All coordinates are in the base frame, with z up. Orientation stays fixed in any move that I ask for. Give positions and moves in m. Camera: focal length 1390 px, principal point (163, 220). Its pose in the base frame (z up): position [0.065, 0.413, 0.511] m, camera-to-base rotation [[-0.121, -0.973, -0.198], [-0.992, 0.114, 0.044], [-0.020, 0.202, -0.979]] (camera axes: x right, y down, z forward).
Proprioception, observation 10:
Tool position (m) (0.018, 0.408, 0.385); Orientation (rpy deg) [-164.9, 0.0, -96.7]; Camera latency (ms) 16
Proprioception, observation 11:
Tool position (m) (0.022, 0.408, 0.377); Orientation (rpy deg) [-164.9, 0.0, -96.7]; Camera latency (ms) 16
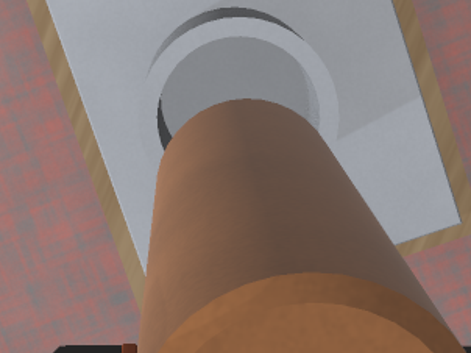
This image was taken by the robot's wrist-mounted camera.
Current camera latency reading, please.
16 ms
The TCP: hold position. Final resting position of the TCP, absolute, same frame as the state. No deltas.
(0.022, 0.408, 0.377)
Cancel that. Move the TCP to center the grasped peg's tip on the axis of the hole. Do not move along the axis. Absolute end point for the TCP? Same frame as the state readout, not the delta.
(0.028, 0.407, 0.377)
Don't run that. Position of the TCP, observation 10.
(0.018, 0.408, 0.385)
